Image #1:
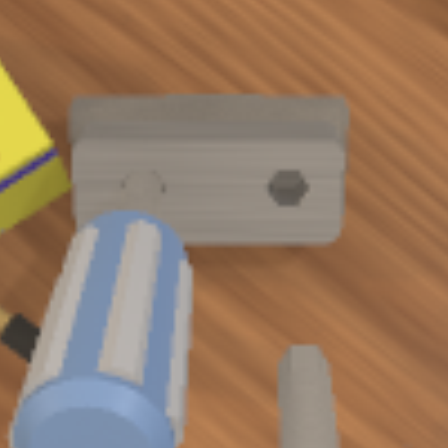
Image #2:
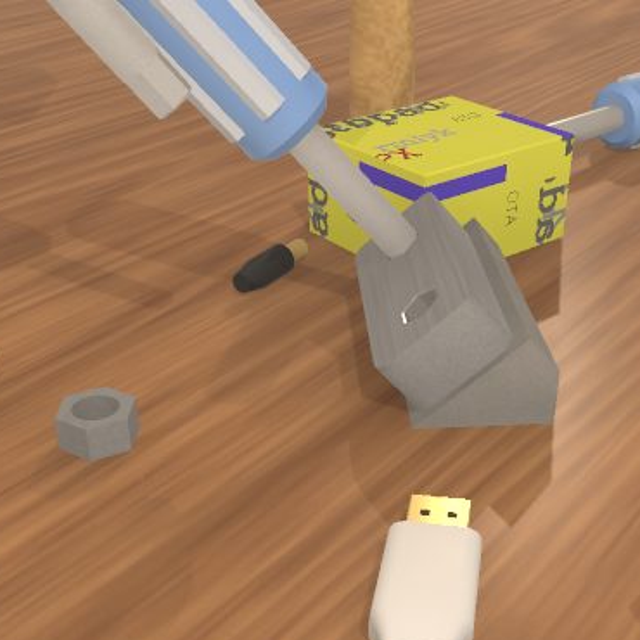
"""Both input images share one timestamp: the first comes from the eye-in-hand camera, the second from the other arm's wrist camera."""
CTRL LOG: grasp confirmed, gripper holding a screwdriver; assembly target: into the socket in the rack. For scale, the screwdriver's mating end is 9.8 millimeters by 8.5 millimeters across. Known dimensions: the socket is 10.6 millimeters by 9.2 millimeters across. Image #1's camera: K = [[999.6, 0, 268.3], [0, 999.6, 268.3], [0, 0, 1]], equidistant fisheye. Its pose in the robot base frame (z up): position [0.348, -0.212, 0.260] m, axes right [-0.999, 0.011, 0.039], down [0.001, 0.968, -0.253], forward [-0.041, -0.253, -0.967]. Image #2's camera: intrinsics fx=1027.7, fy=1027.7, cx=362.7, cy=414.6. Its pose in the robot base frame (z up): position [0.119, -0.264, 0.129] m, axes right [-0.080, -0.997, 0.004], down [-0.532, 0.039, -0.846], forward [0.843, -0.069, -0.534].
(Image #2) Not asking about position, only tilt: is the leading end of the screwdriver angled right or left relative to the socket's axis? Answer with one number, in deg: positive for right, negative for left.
-2

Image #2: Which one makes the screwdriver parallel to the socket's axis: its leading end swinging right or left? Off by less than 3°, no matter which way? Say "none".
none

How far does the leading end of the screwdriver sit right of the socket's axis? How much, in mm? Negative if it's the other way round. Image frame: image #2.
-7

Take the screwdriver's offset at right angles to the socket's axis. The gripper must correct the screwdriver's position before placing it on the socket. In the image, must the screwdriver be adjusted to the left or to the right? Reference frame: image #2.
To the right

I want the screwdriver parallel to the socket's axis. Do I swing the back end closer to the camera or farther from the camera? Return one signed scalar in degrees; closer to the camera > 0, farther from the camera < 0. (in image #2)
1
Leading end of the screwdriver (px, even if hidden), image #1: (303, 361)
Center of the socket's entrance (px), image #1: (288, 188)
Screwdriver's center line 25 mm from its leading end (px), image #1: (308, 435)
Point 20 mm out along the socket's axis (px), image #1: (292, 221)
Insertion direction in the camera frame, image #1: [-0.04, -0.45, 0.89]
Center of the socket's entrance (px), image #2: (419, 304)
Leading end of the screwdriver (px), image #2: (177, 104)
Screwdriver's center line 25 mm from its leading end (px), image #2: (85, 5)
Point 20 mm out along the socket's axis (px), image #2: (363, 245)
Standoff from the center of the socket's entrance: 69 mm
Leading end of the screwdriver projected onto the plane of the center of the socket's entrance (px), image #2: (393, 324)
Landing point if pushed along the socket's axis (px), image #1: (284, 217)

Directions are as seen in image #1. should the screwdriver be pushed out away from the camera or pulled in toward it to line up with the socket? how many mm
pulled in toward the camera, 8 mm

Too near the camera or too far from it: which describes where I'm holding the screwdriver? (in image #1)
Too far from it.

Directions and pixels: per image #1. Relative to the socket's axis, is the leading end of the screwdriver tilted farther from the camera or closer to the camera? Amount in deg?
Farther, 2°
